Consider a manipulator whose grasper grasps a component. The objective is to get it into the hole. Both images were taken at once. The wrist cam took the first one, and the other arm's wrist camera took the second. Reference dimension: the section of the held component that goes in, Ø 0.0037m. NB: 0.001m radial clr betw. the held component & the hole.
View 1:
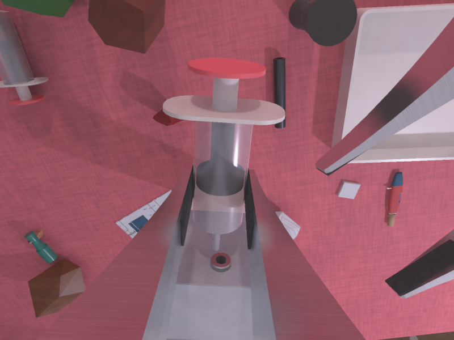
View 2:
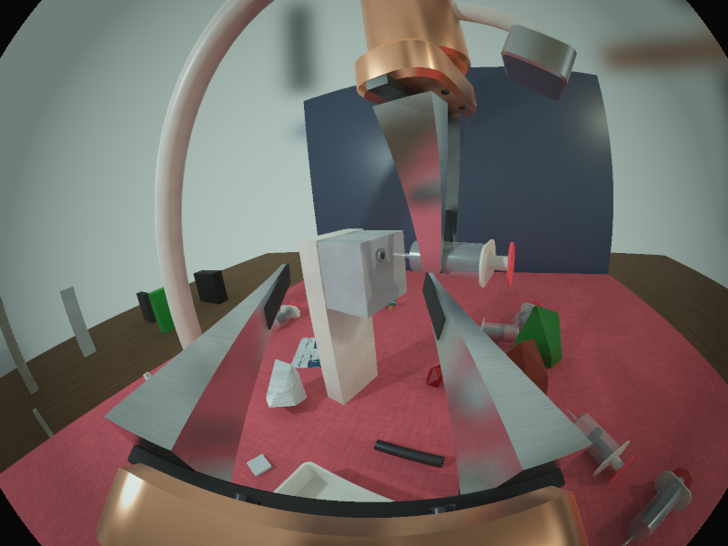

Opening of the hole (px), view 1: (221, 259)
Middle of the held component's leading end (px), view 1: (215, 248)
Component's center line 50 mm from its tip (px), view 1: (221, 158)
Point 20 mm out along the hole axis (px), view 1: (223, 229)
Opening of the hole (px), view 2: (382, 255)
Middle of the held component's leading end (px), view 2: (393, 254)
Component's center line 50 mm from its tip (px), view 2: (457, 259)
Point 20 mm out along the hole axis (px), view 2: (405, 257)
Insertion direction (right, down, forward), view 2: [-0.79, -0.10, 0.61]
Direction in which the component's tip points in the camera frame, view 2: [-0.79, -0.10, 0.61]
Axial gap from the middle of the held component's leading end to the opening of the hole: 8.0 mm
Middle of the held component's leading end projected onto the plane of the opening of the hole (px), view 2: (384, 254)
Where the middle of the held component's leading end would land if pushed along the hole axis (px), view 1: (215, 260)

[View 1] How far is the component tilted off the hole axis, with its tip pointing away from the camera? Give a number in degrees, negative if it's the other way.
0

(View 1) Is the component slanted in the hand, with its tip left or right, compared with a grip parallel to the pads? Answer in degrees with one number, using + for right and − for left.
0

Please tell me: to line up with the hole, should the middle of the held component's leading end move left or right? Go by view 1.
Right

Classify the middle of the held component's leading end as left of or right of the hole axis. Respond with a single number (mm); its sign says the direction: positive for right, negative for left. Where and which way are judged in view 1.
-3.0

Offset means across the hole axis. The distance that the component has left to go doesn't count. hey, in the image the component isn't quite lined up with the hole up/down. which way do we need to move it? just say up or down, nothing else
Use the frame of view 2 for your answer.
down
